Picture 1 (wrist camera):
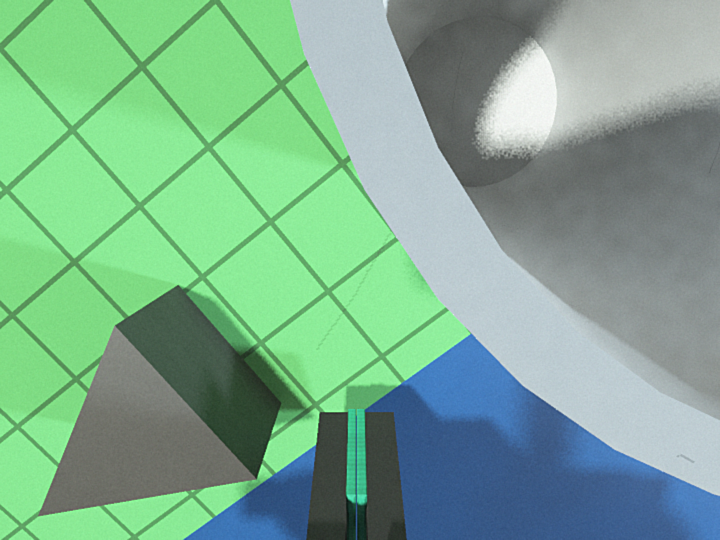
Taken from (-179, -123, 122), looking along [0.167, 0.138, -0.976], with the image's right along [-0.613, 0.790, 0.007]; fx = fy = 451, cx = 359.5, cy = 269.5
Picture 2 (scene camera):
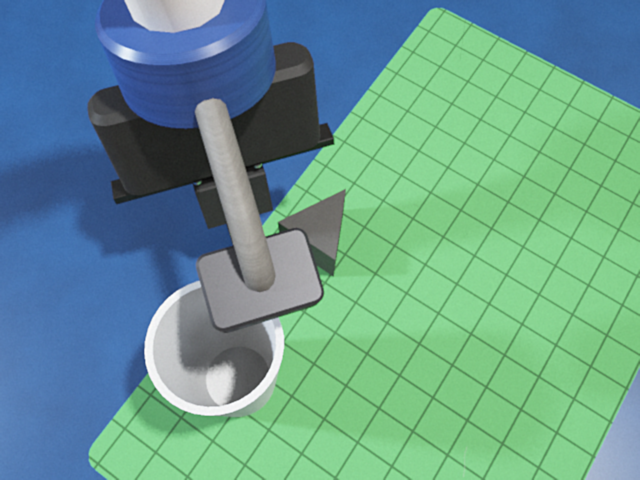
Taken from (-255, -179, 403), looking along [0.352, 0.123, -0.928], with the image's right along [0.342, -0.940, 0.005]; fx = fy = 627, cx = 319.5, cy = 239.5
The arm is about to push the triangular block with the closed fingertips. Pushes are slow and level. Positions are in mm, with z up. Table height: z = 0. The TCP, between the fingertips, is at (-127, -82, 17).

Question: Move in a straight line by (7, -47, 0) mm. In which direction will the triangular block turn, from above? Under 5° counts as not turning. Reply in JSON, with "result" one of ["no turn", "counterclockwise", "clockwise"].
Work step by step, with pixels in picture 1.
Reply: The push goes from (356, 432) to (190, 348).
In picture 1, it goes mostly left.
The center of mass is at (168, 404).
The push's line passes above the center of mass.
Pushing left, above the center of mass, turns it counterclockwise.
Answer: {"result": "counterclockwise"}
